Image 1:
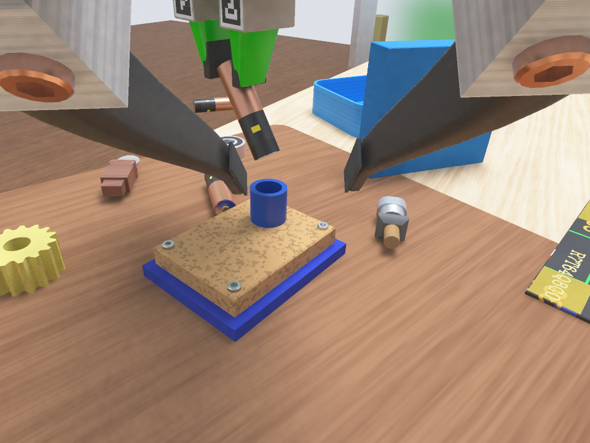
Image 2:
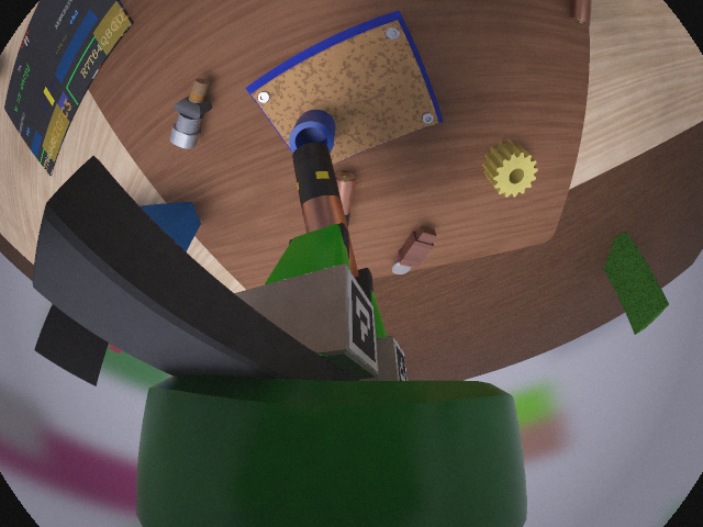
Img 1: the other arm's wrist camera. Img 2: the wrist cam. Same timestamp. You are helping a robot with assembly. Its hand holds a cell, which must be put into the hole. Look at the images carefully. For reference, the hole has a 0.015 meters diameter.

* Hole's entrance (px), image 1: (268, 187)
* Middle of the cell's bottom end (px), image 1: (267, 155)
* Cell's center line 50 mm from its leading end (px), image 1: (229, 63)
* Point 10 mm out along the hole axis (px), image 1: (268, 170)
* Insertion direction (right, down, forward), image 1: [-0.04, 0.85, 0.53]
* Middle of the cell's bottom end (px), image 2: (310, 152)
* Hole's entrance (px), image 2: (311, 142)
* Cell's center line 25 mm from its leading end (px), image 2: (322, 211)
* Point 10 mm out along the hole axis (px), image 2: (308, 151)
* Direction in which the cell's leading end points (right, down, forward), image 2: [-0.23, -0.97, 0.12]
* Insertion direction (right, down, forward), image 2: [-0.01, -0.77, 0.64]
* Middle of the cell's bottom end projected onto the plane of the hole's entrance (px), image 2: (316, 133)
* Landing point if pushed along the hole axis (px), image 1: (267, 191)
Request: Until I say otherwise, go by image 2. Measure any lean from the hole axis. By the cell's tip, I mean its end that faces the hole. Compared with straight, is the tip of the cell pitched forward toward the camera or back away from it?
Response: The tip is pitched forward toward the camera.
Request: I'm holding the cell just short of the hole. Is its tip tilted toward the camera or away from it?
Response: Toward the camera.
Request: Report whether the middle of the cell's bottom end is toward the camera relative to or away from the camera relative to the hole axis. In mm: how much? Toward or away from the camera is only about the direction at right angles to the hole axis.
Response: Toward, 5 mm
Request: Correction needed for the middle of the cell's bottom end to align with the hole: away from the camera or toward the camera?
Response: Away
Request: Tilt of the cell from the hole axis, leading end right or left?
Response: Left
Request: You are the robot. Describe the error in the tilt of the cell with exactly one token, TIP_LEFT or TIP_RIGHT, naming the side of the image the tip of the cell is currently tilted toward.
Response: TIP_LEFT
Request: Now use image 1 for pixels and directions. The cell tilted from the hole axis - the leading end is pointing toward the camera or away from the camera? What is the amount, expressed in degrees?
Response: Toward, 26 degrees
